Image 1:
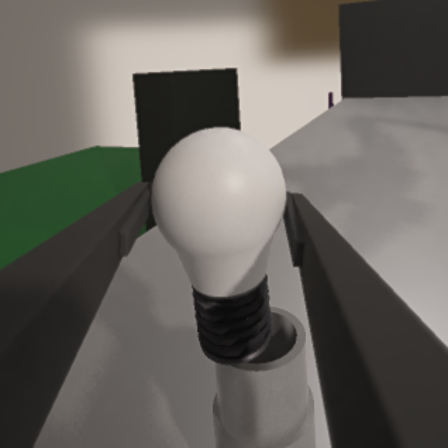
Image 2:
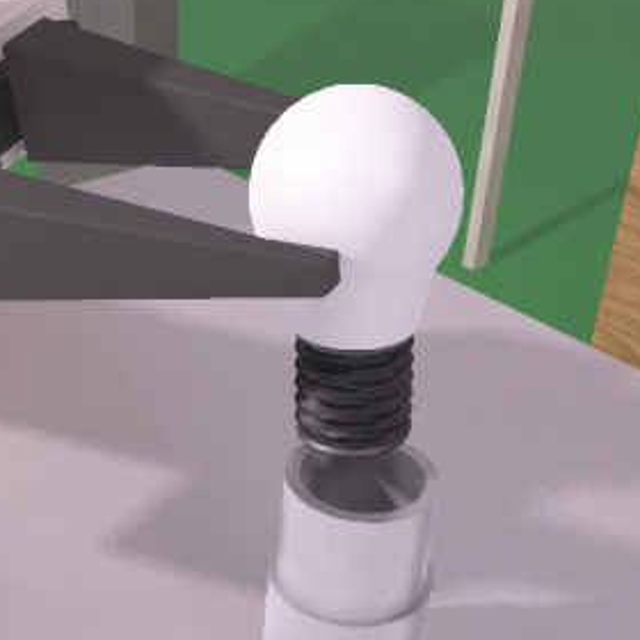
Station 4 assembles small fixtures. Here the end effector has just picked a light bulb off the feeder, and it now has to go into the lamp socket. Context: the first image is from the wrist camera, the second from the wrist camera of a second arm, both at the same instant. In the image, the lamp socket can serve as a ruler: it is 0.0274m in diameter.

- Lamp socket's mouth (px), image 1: (259, 334)
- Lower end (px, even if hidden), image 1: (236, 336)
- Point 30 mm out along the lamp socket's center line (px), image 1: (255, 256)
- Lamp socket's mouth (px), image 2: (362, 475)
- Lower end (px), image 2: (352, 431)
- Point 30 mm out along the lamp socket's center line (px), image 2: (377, 354)
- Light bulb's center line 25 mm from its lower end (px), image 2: (354, 327)
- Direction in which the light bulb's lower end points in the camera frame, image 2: [0.00, 0.85, 0.52]
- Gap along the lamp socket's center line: 4.6 mm
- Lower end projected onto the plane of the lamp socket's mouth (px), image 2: (351, 449)
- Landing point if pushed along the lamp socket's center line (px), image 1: (236, 348)
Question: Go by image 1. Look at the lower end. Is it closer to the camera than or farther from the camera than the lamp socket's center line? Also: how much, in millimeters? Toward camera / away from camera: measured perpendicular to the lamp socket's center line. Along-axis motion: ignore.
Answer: 5.7 mm closer
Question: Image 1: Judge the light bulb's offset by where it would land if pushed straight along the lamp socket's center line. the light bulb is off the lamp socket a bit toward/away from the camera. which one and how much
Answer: toward, 5.7 mm
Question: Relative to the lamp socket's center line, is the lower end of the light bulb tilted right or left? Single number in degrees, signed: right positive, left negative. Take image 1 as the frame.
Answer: 2
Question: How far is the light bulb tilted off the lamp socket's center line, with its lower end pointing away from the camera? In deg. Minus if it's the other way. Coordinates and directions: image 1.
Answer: 6
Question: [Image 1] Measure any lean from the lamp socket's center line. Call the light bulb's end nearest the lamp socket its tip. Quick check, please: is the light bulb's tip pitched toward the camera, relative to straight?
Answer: No
